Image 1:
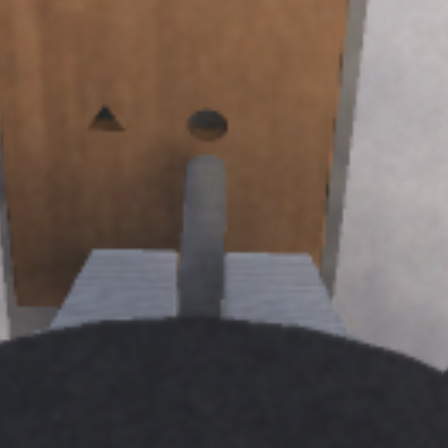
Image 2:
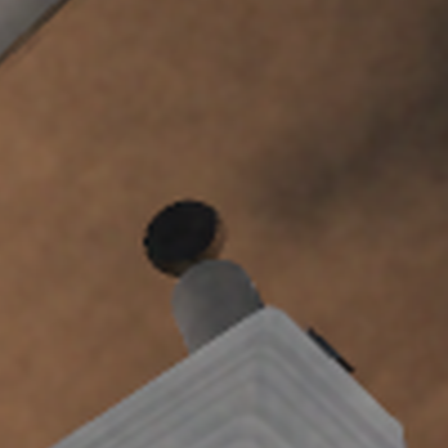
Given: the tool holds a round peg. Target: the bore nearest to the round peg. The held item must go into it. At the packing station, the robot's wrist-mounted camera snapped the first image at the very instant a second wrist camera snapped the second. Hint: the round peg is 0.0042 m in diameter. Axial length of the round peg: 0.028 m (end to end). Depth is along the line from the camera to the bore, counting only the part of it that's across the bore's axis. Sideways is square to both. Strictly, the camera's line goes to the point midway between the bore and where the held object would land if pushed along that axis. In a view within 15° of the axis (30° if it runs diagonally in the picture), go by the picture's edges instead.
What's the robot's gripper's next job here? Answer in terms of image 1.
It's lined up and straight, so guide it straight in.
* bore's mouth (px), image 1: [207, 125]
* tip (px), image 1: [206, 169]
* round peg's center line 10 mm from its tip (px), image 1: [203, 236]
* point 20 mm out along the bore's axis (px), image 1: [200, 256]
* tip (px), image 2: [212, 298]
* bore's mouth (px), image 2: [185, 238]
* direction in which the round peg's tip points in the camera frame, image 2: [-0.26, -0.23, 0.94]
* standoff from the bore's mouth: 7.3 mm
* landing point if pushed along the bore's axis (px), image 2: [184, 237]
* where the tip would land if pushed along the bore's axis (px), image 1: [208, 125]
